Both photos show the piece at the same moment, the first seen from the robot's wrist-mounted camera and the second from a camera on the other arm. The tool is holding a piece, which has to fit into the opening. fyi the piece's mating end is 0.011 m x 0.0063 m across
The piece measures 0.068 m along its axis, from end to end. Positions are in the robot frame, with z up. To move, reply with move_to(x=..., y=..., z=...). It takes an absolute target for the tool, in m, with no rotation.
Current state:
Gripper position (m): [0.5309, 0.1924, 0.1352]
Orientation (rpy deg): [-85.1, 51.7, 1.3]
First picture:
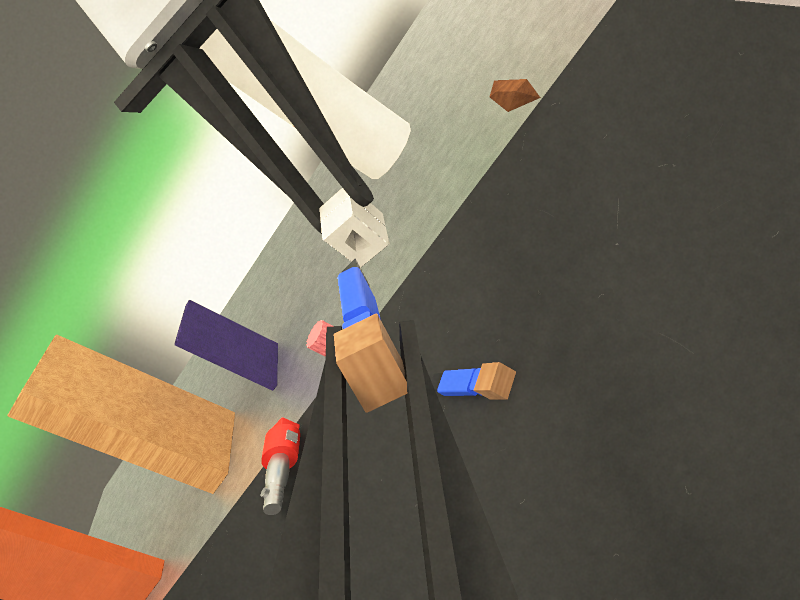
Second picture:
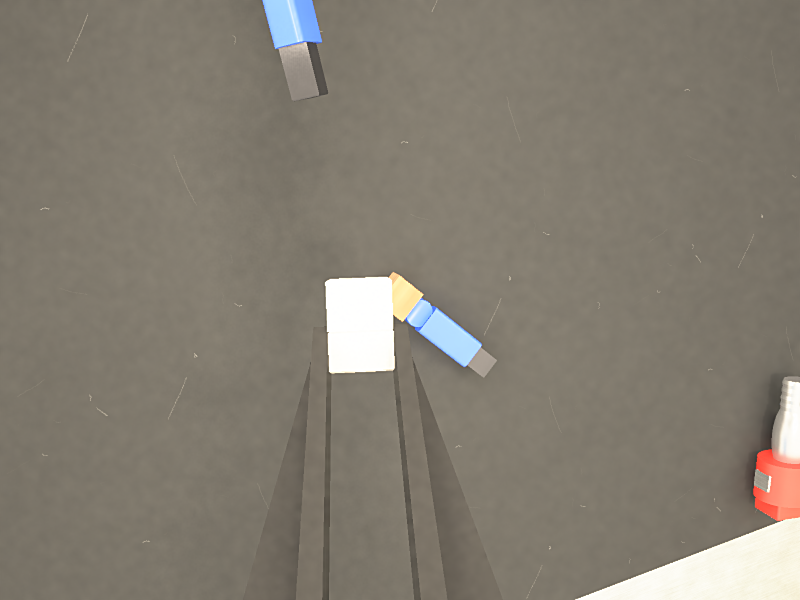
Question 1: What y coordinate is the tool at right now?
0.1924

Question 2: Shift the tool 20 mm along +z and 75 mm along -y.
move_to(x=0.5309, y=0.1174, z=0.1552)
